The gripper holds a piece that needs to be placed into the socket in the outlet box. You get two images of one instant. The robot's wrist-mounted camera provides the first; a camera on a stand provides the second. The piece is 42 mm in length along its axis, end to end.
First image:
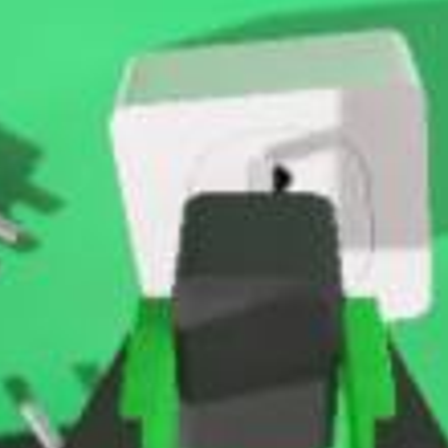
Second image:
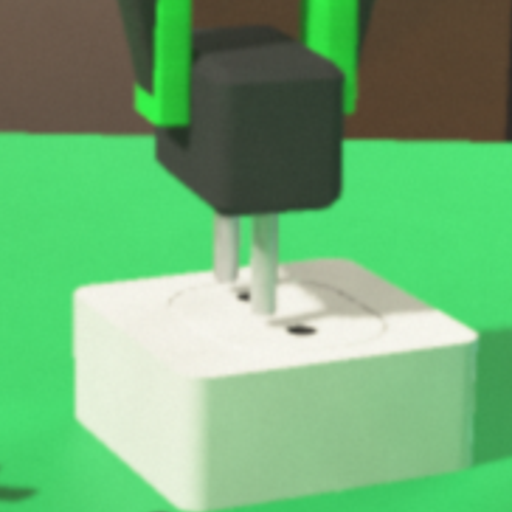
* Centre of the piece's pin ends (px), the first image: (258, 213)
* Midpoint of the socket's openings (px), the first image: (283, 224)
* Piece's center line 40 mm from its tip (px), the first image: (257, 373)
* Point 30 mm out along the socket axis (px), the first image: (287, 335)
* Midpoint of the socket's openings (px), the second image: (276, 313)
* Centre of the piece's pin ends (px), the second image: (244, 296)
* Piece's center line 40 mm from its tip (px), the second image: (248, 60)
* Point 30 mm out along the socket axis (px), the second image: (280, 138)
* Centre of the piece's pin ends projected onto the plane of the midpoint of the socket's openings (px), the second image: (244, 309)
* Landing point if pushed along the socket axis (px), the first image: (258, 206)

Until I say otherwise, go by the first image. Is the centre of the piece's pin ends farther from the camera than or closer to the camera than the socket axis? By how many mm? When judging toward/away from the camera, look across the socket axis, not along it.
Closer, 4 mm

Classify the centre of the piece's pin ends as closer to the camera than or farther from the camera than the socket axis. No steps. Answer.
Closer

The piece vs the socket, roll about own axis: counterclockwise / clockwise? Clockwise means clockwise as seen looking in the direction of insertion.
Clockwise

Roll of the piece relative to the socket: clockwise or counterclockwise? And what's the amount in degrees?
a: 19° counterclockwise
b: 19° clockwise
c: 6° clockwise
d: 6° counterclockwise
c

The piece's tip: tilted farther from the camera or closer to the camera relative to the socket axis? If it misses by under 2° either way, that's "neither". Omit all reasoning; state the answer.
neither

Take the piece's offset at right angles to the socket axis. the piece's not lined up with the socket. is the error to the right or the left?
to the left

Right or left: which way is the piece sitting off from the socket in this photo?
left

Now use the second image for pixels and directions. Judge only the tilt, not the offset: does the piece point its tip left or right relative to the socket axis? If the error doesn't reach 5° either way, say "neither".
neither
